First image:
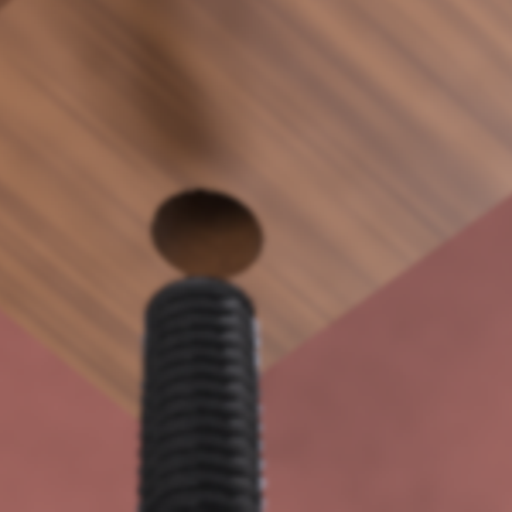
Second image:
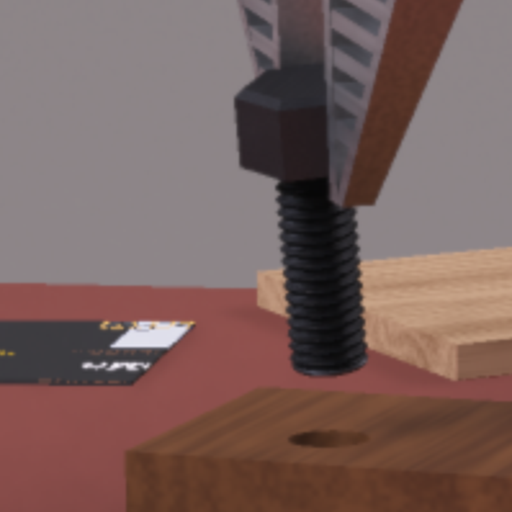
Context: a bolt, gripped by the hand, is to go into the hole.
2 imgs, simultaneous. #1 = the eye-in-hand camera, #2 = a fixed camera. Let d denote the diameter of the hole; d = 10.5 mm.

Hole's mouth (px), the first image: (206,234)
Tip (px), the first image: (200,312)
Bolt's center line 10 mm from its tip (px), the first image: (200,413)
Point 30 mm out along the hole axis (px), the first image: (154,509)
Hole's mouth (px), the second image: (328,438)
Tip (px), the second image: (329,364)
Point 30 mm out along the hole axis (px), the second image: (324,202)
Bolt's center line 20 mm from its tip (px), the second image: (317,212)
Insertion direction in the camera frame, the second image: [0.03, 0.96, 0.26]
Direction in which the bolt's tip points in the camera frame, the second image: [0.09, 0.90, 0.42]
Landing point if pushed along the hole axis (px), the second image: (330,439)
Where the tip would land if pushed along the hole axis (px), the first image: (214,235)

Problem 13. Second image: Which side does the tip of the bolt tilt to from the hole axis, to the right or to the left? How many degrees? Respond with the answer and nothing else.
4° right

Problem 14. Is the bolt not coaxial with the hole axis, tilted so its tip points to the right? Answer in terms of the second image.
Yes

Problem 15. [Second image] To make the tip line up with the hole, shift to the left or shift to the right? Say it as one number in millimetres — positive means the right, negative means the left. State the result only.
-0.3

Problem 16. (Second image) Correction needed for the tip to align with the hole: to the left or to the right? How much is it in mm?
0.3 mm left

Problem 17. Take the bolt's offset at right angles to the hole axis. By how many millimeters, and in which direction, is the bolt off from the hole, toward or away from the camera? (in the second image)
0.7 mm toward the camera

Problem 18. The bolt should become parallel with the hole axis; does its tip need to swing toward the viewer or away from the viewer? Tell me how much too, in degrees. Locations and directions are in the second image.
10° toward

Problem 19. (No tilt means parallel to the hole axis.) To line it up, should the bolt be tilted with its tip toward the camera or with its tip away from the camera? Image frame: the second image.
Tilt it 10° with its tip toward the camera.

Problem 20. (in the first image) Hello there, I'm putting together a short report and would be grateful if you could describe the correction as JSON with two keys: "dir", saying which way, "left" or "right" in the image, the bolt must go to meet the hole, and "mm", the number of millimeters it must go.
{"dir": "left", "mm": 0.7}
